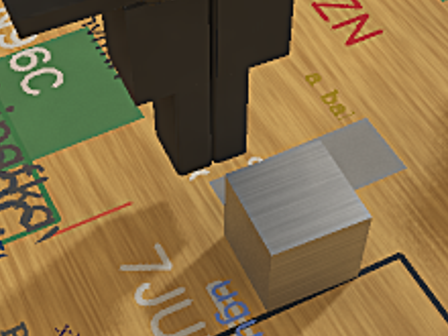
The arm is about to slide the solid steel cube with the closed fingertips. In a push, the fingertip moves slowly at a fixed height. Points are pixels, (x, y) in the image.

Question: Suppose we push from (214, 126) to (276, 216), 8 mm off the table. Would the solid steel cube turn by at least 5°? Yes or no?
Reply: No
